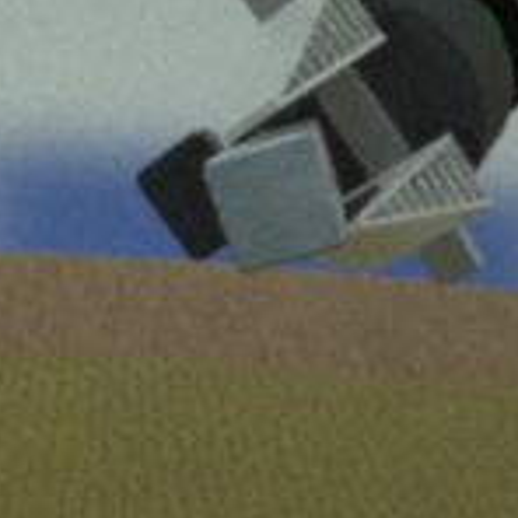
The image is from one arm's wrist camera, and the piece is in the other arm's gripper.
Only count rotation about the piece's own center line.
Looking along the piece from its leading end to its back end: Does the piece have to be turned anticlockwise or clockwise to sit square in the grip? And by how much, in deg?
17° anticlockwise

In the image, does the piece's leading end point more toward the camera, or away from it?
toward
